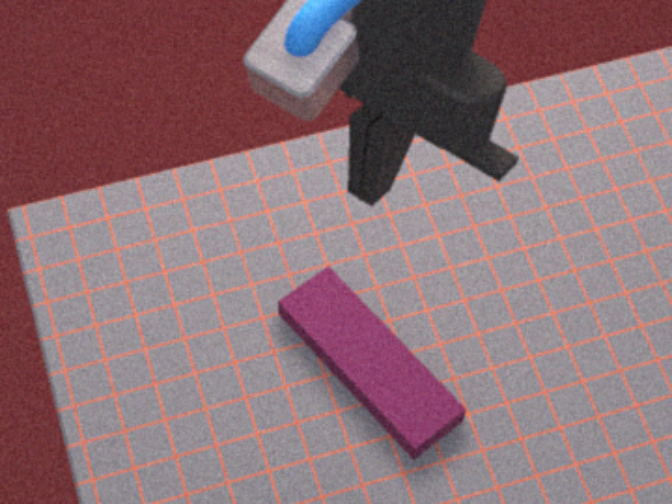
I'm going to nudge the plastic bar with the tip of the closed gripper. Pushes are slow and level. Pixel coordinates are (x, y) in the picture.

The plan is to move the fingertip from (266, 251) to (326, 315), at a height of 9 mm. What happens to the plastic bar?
It slides along with almost no turn.
